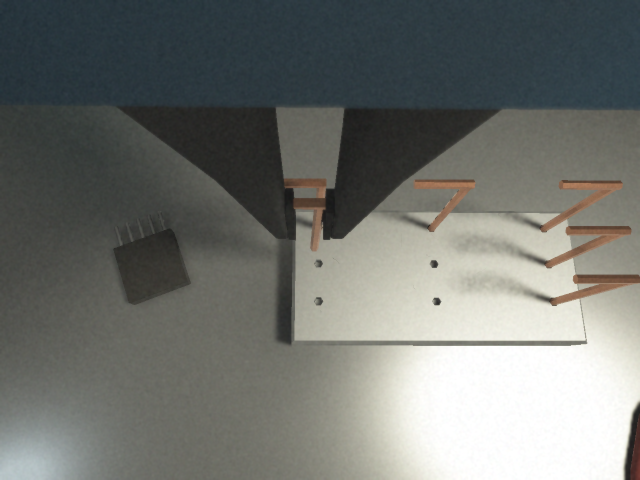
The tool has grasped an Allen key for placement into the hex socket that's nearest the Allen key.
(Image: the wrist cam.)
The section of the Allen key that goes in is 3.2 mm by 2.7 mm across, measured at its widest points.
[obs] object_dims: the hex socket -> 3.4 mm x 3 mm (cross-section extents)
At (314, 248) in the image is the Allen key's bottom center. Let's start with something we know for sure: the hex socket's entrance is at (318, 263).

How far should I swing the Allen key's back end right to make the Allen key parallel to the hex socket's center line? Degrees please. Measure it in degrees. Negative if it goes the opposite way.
-1
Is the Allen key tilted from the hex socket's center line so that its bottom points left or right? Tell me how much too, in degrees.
1° left
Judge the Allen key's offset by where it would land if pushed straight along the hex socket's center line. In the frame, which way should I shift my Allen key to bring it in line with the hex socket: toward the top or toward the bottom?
bottom
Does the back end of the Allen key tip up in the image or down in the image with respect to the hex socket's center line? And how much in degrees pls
1° down
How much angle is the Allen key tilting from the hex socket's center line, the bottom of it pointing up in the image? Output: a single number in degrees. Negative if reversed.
1
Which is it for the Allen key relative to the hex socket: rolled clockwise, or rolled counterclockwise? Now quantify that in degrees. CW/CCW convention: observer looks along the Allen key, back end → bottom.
Can't tell exactly from this view: probably between 25° clockwise and 7° counterclockwise. I'd look again from closer, or from another side.
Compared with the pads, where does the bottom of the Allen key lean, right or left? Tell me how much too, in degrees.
1° left
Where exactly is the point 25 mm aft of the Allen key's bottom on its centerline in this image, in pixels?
(316, 230)
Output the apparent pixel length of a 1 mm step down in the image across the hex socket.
2.3
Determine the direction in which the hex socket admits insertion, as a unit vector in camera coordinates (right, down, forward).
[-0.02, 0.27, 0.96]
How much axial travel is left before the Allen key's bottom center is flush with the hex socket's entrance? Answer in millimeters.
Hard to tell from nearly end-on: about 12 to 32 mm. A look from the side would help.
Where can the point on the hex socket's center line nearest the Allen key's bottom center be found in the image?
(319, 252)
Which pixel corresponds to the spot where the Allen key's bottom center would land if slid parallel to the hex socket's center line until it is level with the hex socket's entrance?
(313, 259)
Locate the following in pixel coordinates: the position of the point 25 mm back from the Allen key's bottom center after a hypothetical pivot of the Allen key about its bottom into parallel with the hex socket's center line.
(315, 228)
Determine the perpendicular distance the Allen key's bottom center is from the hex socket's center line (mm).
2.6
